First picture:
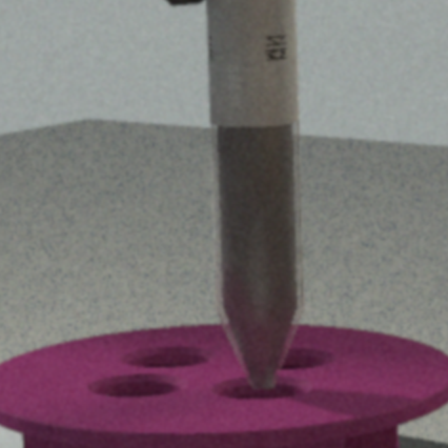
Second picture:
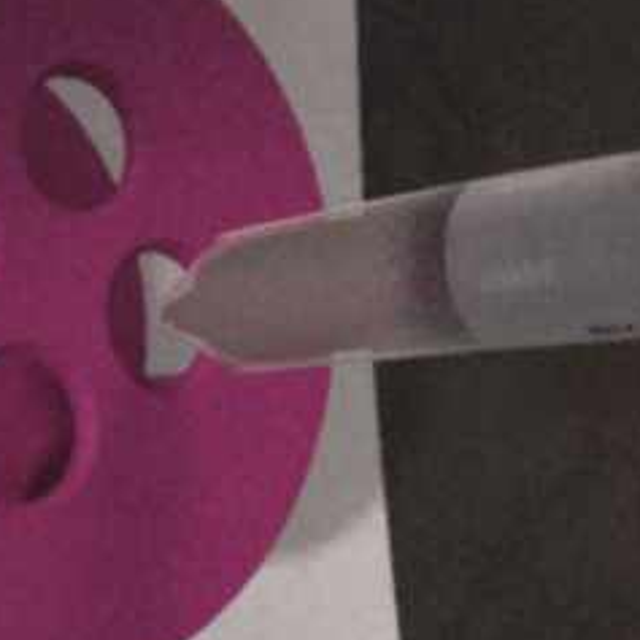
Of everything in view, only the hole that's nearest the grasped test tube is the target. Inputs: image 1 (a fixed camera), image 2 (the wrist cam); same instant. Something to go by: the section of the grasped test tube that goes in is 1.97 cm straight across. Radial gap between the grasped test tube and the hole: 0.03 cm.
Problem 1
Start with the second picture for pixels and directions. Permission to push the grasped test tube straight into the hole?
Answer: Yes. It's lined up and straight, so push it straight in.
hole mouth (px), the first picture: [261, 387]
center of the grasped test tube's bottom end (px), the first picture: [262, 386]
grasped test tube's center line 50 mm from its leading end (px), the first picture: [255, 167]
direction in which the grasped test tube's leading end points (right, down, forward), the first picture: [0.04, 0.98, 0.20]
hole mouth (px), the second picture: [167, 316]
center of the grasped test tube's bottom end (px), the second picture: [168, 315]
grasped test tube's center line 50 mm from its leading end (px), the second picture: [427, 273]
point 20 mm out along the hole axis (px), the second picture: [256, 301]
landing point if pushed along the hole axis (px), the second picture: [167, 315]
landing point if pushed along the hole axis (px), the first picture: [262, 387]
